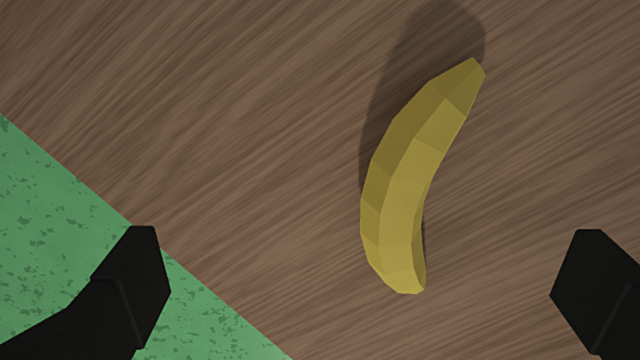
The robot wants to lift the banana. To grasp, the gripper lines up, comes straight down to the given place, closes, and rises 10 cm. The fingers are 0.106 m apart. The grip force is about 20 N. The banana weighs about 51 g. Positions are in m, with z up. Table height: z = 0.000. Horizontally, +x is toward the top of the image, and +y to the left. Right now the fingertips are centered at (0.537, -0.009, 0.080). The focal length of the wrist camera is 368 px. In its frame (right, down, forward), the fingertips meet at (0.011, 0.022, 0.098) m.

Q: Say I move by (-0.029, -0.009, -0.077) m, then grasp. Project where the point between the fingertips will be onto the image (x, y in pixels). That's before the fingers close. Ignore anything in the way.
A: (363, 200)

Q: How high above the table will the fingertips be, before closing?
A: 0.003 m

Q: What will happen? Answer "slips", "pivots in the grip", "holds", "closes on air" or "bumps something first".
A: holds
